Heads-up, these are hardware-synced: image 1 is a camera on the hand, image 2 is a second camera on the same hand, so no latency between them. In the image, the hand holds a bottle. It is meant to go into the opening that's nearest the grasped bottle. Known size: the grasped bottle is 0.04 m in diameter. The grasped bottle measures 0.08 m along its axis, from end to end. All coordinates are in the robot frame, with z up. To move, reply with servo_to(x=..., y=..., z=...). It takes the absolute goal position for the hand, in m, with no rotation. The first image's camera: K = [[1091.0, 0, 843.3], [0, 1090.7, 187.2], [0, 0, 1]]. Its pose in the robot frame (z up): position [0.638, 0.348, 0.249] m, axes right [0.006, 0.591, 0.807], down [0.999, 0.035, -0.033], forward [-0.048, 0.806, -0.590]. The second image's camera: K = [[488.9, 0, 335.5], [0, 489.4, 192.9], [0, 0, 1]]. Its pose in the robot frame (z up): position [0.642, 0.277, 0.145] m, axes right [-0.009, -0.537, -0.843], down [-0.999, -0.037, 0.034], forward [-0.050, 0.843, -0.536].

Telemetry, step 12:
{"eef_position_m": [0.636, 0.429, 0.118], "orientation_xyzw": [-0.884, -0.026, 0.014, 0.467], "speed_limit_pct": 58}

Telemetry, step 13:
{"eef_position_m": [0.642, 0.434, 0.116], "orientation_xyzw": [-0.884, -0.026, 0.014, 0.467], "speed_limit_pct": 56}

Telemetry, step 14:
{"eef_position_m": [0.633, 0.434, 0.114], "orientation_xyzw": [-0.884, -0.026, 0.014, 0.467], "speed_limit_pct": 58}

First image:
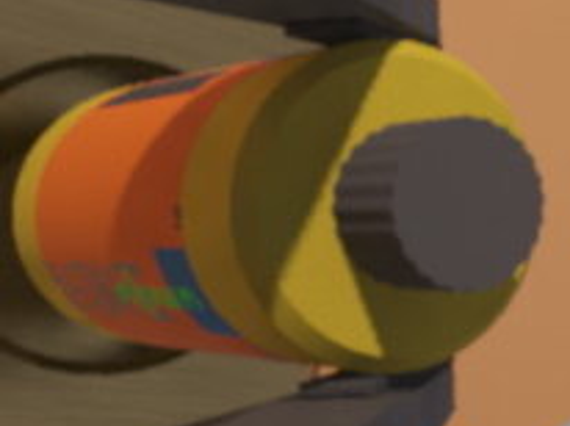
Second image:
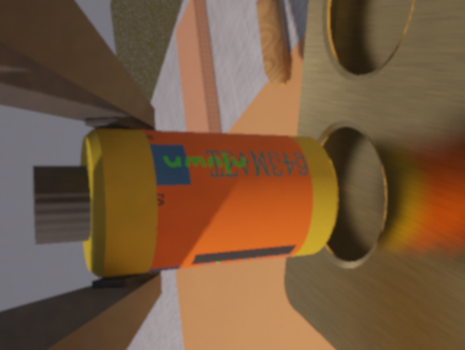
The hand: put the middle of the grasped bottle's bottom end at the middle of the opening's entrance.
servo_to(x=0.633, y=0.432, z=0.102)
